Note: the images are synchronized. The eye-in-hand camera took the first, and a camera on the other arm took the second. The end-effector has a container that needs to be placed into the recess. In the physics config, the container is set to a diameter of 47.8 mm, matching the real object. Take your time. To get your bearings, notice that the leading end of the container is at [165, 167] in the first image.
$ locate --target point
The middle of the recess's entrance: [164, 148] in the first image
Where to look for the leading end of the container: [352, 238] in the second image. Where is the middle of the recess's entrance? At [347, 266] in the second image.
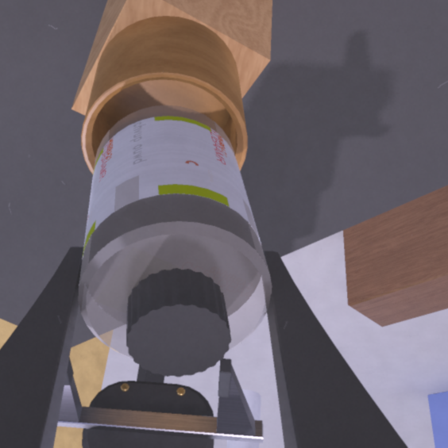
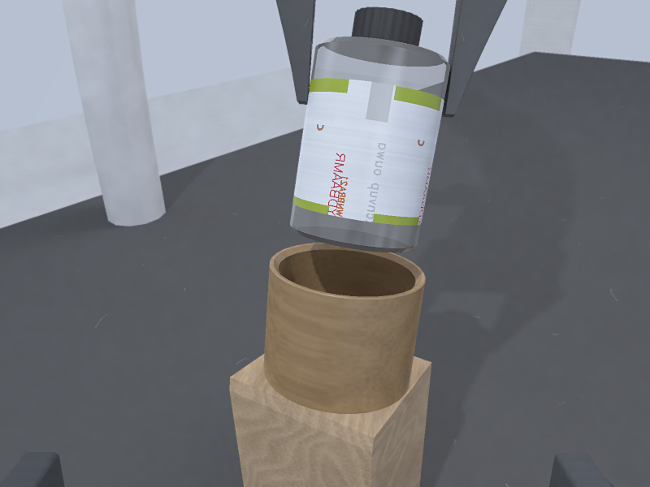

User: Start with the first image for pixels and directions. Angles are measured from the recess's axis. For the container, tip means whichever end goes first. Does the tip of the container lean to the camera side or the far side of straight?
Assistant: It leans to the far side, by 8°.

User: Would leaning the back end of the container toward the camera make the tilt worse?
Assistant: Yes

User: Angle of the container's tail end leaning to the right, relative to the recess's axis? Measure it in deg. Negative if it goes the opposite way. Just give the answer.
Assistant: 3

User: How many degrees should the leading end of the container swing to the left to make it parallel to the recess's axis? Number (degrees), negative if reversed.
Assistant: -3
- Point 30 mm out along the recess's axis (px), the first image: [161, 203]
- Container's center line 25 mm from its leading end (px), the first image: [168, 208]
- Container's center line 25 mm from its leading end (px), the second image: [363, 172]
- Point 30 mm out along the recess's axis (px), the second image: [355, 189]
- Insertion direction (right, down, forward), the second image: [-0.09, 0.95, 0.30]
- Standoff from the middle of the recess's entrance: 11 mm
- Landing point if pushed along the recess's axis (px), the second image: [349, 266]
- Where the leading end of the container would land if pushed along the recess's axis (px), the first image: [166, 148]

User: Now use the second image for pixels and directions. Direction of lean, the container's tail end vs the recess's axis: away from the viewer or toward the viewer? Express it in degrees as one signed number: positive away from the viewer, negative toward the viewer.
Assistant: 8
